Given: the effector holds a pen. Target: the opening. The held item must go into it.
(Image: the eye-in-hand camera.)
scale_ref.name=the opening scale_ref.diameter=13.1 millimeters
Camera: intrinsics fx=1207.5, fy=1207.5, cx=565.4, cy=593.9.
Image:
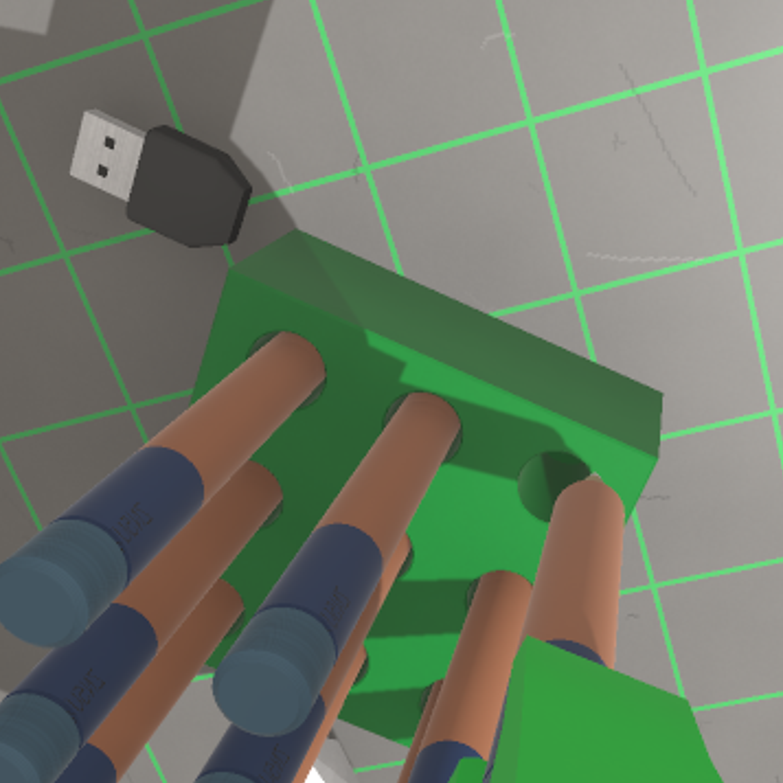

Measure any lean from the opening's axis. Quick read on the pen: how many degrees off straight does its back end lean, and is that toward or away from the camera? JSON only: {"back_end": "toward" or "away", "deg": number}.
{"back_end": "toward", "deg": 6}
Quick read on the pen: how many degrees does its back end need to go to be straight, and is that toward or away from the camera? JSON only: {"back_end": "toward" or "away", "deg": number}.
{"back_end": "away", "deg": 6}
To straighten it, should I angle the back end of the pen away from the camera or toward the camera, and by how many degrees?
Away from the camera, 6 degrees
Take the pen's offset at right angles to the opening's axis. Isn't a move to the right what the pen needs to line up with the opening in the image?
No
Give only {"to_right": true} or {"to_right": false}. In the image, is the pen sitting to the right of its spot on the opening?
{"to_right": true}
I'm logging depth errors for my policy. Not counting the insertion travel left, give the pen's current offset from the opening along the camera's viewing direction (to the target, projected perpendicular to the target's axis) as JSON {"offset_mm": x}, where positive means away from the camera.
{"offset_mm": -5.3}
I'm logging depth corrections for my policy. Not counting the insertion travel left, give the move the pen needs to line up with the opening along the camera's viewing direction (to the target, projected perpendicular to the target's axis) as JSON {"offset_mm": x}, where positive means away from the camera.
{"offset_mm": 5.3}
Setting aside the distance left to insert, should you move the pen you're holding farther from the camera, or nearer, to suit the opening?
Farther
